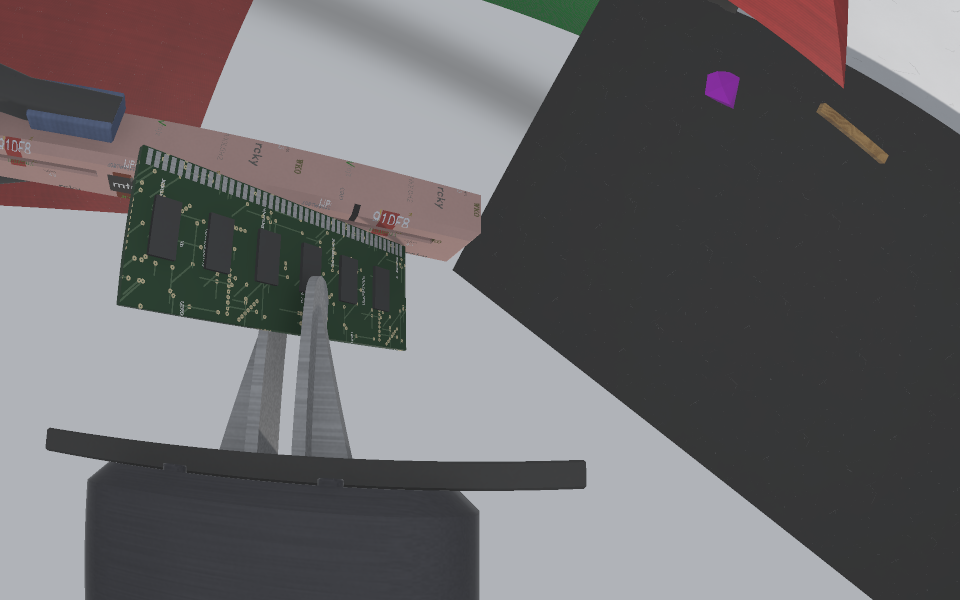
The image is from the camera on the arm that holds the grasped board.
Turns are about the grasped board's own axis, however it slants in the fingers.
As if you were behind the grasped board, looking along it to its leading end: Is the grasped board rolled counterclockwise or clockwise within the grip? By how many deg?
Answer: 29.2° counterclockwise
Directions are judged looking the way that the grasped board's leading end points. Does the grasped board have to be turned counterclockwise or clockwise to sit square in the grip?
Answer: Clockwise
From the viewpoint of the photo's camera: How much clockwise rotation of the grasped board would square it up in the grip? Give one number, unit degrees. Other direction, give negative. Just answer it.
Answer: 29.2
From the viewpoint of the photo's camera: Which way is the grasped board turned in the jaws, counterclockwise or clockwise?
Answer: Counterclockwise
